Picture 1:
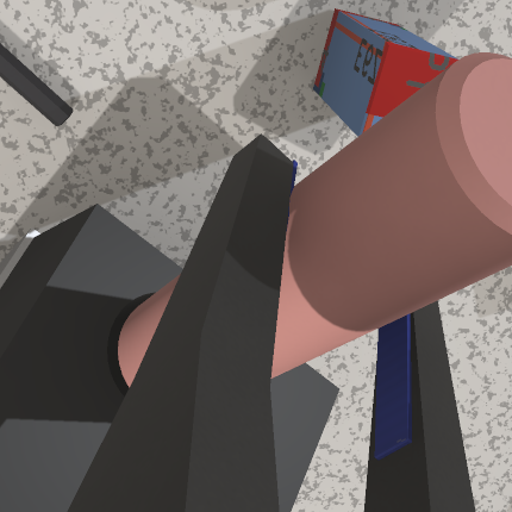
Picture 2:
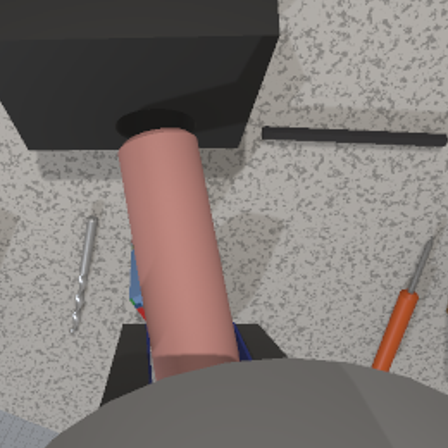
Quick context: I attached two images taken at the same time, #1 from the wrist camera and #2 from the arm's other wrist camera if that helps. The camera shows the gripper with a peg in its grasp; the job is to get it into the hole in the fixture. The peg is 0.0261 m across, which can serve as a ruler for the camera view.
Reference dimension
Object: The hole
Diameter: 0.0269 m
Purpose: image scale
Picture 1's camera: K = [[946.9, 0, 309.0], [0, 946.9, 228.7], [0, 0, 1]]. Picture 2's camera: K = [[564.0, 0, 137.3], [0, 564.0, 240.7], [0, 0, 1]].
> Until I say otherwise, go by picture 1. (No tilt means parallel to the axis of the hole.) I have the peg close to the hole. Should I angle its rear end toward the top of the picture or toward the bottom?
Bottom
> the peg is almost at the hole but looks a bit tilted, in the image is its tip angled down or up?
its tip is angled down.
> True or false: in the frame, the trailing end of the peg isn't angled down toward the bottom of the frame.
True
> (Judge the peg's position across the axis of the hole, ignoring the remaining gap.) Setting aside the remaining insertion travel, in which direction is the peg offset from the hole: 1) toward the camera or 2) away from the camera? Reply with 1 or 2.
1
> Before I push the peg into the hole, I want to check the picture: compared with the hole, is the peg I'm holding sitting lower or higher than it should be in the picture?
lower
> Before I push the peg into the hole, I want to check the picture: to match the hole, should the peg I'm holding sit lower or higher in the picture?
higher
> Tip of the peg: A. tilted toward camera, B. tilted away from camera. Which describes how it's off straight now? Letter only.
B
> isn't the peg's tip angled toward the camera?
no
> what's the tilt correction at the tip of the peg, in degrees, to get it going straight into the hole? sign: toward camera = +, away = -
+5°
